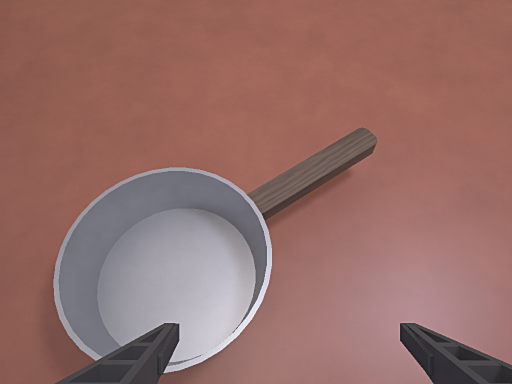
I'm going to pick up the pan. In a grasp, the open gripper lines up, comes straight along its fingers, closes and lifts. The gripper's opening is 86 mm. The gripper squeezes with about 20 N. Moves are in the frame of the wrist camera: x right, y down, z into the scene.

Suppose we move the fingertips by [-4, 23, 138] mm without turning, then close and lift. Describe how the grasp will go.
It swings in the fingers, since they grip too far from its center of mass.

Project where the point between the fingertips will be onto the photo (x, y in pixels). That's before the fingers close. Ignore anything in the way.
[267, 294]
